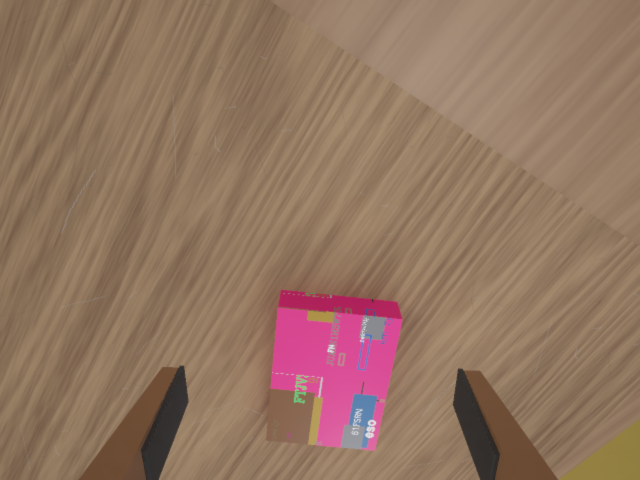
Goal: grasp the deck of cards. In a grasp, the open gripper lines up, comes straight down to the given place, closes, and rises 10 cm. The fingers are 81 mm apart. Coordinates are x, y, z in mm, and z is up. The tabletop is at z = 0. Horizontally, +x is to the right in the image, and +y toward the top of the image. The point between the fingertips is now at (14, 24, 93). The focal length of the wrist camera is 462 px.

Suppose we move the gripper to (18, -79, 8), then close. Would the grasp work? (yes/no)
yes

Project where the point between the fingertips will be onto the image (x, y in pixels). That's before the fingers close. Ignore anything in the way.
(329, 433)

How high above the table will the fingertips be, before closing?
8 mm

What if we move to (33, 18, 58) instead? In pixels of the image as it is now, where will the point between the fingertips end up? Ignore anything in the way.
(372, 337)

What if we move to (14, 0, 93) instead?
(320, 446)

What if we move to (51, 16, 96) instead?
(446, 416)

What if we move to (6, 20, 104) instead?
(295, 424)

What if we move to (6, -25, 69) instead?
(301, 447)

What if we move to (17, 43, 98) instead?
(332, 345)
